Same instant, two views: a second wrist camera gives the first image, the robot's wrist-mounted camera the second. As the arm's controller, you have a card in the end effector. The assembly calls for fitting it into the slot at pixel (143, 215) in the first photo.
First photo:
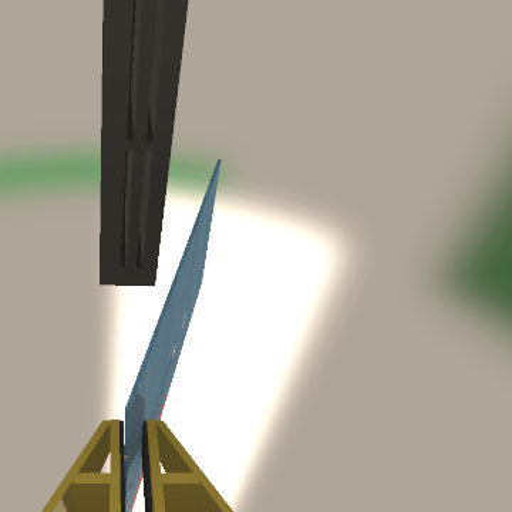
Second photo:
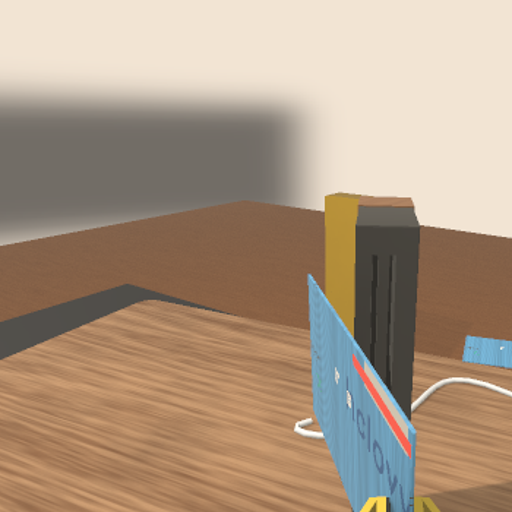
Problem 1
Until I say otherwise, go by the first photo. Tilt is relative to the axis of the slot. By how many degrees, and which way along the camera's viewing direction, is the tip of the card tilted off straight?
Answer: 6° away from the camera
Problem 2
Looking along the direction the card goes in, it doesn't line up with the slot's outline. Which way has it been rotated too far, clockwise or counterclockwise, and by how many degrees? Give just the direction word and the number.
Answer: counterclockwise 2
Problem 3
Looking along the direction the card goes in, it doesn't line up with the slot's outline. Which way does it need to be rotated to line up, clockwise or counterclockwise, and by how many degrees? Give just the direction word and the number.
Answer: clockwise 2
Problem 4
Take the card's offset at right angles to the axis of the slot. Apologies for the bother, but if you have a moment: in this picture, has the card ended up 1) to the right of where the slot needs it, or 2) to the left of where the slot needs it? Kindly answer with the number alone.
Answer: 1
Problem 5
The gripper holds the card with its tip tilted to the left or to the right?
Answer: The tip is tilted to the right.
